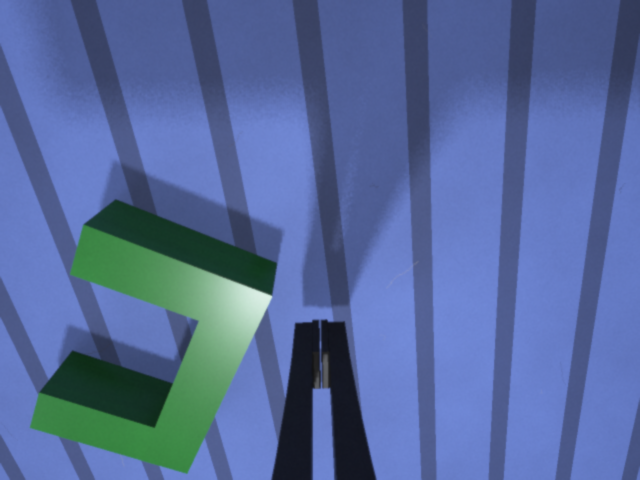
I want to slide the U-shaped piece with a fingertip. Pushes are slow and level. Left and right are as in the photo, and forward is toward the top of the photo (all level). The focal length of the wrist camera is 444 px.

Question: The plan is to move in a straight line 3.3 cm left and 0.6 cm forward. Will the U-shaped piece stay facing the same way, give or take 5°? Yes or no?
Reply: No

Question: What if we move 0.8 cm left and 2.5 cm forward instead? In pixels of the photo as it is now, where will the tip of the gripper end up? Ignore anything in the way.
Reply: (292, 259)

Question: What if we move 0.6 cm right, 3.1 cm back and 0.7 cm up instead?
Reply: (340, 432)
